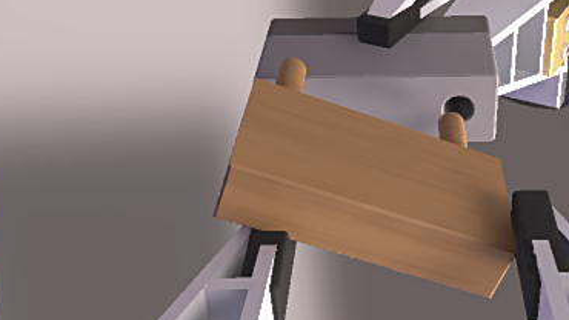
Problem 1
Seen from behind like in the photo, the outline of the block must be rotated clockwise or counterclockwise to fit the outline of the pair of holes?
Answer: counterclockwise
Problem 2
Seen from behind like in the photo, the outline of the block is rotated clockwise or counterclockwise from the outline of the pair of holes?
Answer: clockwise
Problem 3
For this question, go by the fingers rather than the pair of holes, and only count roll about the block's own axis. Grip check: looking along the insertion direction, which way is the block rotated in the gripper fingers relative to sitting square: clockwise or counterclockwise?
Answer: Clockwise
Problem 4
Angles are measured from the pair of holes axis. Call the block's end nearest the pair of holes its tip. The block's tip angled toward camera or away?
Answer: away
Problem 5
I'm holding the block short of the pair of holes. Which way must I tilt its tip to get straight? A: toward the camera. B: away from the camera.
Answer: A
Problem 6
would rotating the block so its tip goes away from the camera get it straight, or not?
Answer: no
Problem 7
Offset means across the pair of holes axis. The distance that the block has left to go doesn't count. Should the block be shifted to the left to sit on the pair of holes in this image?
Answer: No
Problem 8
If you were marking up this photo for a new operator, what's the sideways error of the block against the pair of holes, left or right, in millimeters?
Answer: Left, 0.8 mm
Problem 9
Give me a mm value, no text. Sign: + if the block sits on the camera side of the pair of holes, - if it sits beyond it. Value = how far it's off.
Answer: 4.5
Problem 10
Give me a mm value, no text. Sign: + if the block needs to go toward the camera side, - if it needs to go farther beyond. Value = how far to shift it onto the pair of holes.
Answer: -4.5
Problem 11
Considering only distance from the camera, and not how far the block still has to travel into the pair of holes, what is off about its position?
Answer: It is too close to the camera
